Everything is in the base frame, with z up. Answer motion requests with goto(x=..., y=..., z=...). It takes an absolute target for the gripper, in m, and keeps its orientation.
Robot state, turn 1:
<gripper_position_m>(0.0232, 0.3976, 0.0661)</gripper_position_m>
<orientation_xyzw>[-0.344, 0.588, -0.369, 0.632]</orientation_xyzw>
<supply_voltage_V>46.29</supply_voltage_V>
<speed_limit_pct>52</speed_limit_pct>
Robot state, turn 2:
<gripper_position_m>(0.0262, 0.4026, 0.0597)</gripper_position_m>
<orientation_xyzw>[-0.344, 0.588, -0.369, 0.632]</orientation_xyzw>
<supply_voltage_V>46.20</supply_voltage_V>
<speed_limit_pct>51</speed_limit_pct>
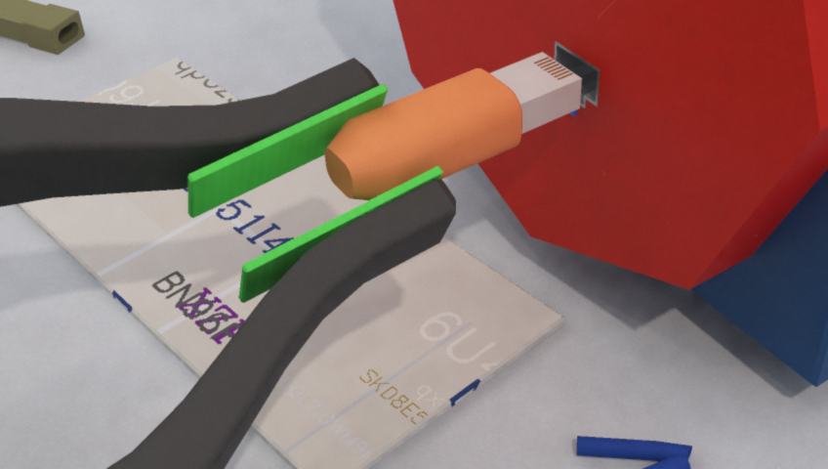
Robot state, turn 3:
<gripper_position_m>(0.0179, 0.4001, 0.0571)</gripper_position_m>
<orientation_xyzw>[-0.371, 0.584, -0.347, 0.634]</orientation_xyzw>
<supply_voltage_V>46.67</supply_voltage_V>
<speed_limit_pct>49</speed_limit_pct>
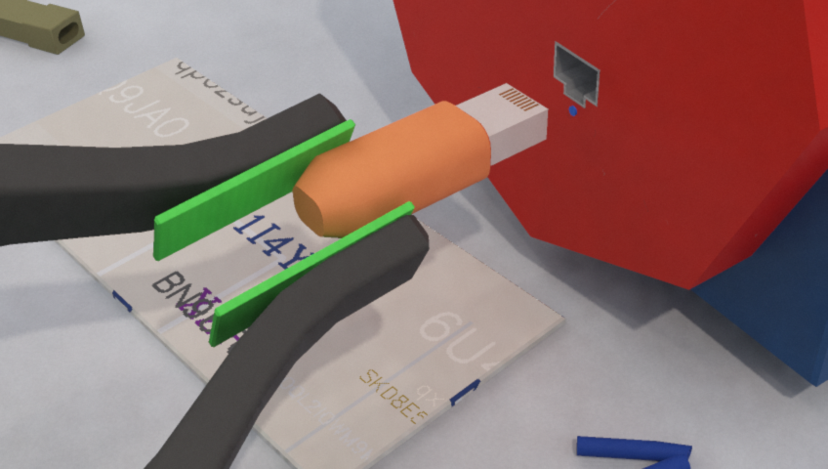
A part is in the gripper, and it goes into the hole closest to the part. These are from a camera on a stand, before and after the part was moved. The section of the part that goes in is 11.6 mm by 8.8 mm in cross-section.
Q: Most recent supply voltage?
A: 46.67 V

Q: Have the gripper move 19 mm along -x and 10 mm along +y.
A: goto(x=-0.0011, y=0.4101, z=0.0571)
